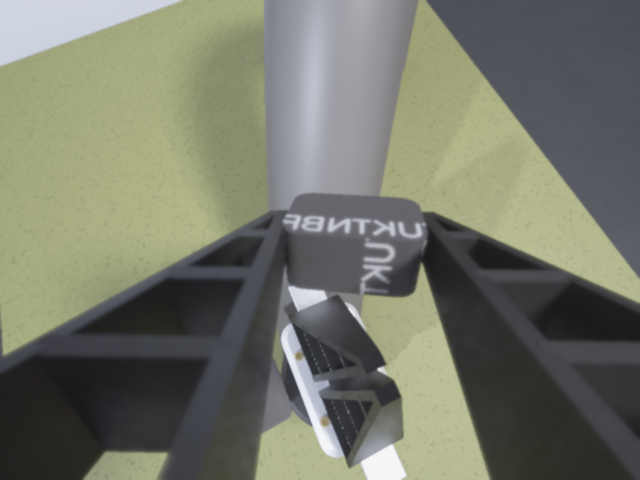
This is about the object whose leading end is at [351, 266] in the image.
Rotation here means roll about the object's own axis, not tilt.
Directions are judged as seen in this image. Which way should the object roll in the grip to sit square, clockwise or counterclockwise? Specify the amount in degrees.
7 degrees counterclockwise
